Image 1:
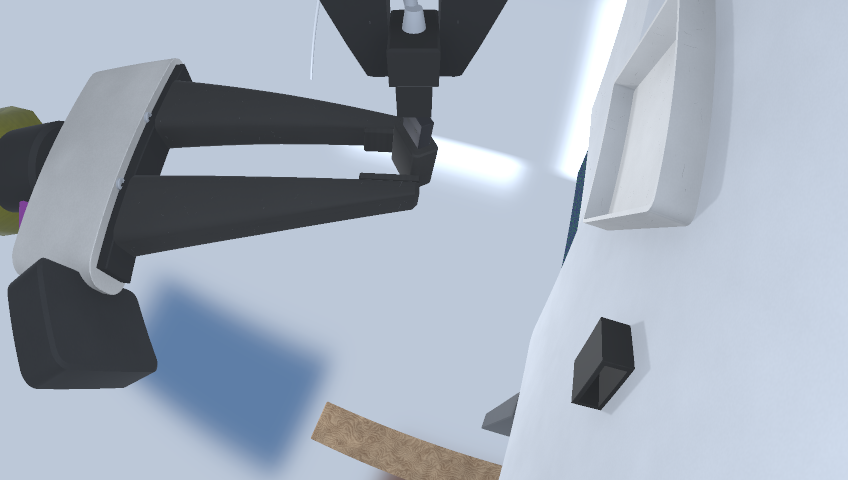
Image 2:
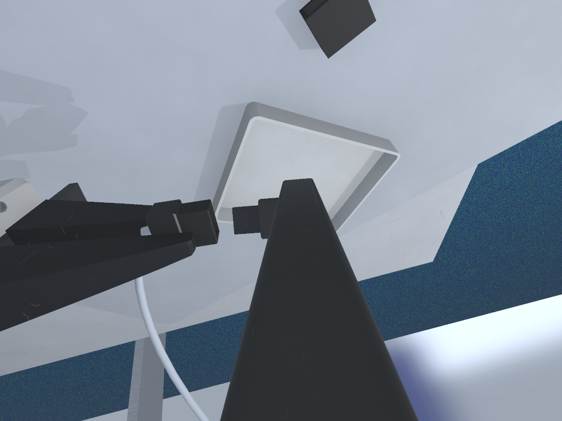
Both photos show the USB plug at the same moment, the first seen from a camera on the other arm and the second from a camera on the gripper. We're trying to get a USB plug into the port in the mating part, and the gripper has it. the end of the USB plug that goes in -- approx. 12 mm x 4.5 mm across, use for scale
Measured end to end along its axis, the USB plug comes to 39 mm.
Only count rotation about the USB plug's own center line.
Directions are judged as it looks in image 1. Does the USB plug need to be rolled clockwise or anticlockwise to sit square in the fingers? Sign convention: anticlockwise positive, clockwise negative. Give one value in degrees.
-27
